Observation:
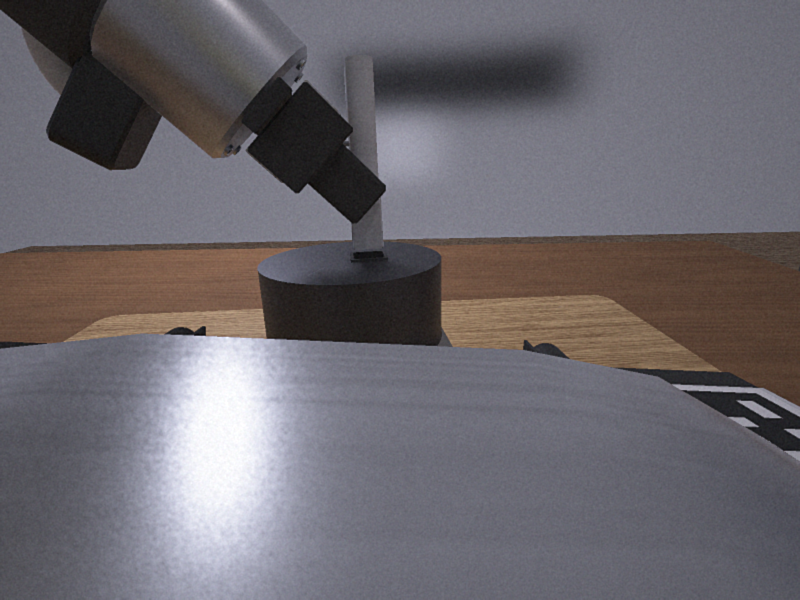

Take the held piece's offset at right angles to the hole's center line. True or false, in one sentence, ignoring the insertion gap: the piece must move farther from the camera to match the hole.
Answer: True, it must move farther from the camera.

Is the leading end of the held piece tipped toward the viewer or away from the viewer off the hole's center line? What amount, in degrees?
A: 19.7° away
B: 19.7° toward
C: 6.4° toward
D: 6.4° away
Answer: C

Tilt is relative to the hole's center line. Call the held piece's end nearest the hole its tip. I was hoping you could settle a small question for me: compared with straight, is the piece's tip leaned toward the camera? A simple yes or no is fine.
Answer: Yes

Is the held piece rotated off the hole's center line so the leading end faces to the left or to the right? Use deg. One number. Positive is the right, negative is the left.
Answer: 0.1

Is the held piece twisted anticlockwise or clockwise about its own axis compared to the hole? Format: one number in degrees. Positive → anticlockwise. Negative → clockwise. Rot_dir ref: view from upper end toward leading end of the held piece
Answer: 1.0
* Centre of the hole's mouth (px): x=368, y=254
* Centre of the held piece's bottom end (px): x=367, y=247
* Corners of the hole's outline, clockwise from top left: x=352, y=252, x=382, y=250, x=384, y=257, x=353, y=259
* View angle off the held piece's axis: 84.6°
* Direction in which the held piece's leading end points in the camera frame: [0.04, 0.98, 0.20]
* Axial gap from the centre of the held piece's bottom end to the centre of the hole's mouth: 4.7 mm
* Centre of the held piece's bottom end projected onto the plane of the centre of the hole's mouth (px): x=368, y=257
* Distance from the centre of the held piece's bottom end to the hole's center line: 6.3 mm
